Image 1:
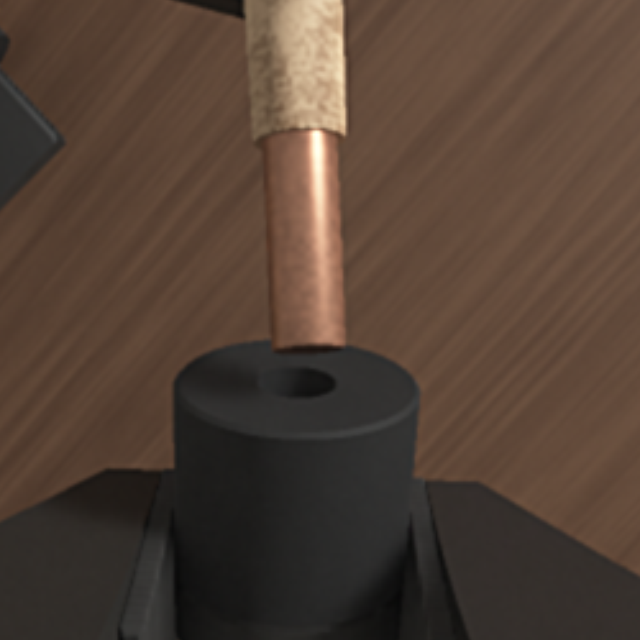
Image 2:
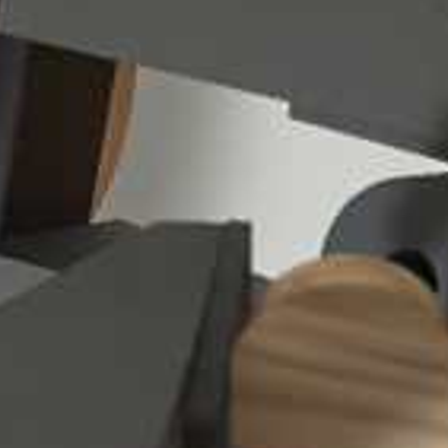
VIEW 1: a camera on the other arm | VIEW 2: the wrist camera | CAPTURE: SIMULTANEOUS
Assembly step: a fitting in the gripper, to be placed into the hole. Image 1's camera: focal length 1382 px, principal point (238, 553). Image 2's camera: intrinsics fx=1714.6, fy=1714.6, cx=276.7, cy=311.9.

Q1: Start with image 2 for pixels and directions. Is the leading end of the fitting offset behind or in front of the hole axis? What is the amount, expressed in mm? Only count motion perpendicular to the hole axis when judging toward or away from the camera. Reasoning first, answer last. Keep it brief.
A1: Image 2: tip at (349, 284), hole at (407, 283)
Image 1: tip at (308, 349), hole at (296, 382)
Let g be the gap along the axis, d the offset away from image 2's camera, and s the offset downward in image 2
s ≈ -1.0 mm
In image 2 it looks 5.3 mm out along the axis: 0.48 g + 0.88 d + 0.01 s = 5.3
In image 1 it looks 2.5 mm out along the axis: 0.92 g - 0.34 d + 0.18 s = 2.5
Solving: g = 4.3 mm, d = 3.7 mm
Final answer: behind, 3.7 mm
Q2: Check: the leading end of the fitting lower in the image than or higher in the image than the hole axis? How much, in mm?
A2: higher, 1.0 mm
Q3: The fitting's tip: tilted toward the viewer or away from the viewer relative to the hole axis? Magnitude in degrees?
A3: away, 29 deg
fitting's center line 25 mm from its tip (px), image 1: (294, 24)
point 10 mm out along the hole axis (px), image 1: (301, 262)
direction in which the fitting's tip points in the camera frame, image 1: [0.04, 1.00, 0.01]
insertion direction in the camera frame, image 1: [-0.02, 0.87, 0.50]
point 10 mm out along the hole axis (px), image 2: (354, 294)
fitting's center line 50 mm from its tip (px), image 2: (345, 401)
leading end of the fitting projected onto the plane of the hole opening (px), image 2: (372, 279)
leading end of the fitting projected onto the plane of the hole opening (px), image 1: (306, 400)
